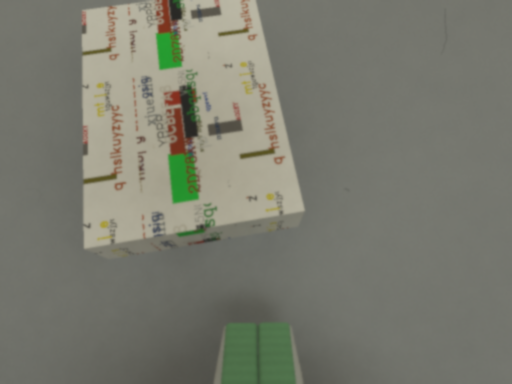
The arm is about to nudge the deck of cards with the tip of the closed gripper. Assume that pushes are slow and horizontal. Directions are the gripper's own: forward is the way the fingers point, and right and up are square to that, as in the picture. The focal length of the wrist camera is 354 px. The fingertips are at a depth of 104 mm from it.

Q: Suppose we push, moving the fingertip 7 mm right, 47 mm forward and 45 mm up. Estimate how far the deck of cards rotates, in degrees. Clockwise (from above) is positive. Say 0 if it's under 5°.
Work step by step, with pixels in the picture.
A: The push goes from [257, 346] to [275, 147].
In the picture, it goes mostly up.
The center of mass is at [185, 114]. Projected to the push's height, it's at [183, 108].
The push's line passes right of the center of mass.
Pushing up, right of the center of mass, turns it counterclockwise.
Answer: -19
